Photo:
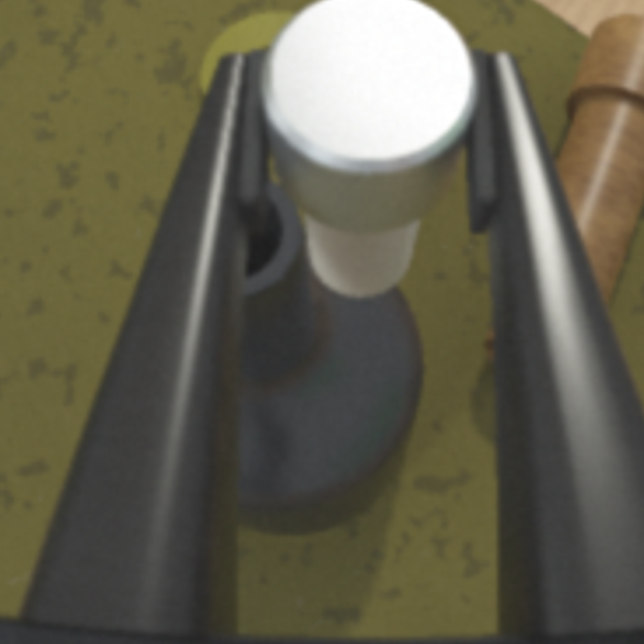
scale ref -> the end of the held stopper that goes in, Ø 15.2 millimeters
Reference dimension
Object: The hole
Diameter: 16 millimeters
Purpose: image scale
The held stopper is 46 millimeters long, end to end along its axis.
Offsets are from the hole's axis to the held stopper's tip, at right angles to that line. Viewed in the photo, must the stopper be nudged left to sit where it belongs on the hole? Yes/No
Yes

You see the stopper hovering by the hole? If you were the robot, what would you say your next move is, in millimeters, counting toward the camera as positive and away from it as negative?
-8 mm

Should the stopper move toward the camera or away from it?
away

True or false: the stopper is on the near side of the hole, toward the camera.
True
